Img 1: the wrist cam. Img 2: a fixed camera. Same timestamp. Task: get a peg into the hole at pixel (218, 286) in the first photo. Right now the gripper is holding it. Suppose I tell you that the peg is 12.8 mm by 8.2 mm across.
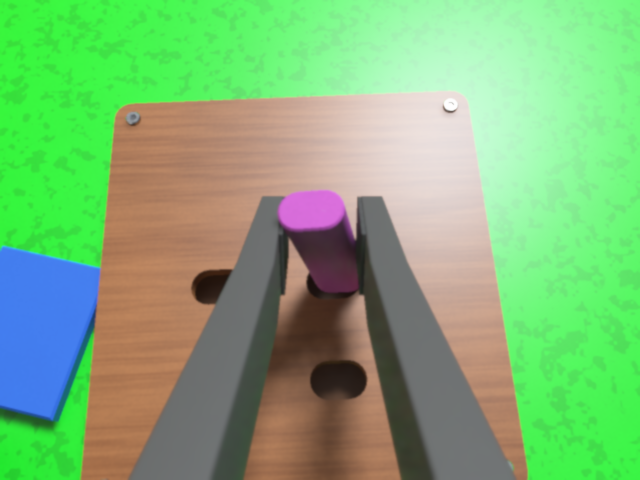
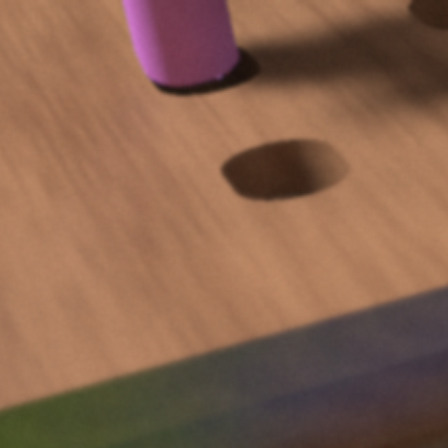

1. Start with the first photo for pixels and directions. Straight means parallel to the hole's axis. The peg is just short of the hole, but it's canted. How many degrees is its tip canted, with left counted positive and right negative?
-9°
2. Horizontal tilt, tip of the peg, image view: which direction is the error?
Right
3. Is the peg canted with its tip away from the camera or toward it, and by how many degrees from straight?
Tip toward the camera, 3°
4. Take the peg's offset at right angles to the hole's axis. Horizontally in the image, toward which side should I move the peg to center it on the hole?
The left.
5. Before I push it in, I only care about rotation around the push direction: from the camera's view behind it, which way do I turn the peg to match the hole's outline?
Counterclockwise
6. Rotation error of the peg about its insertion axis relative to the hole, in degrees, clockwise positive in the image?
+3
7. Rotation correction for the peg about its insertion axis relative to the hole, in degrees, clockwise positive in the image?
-3
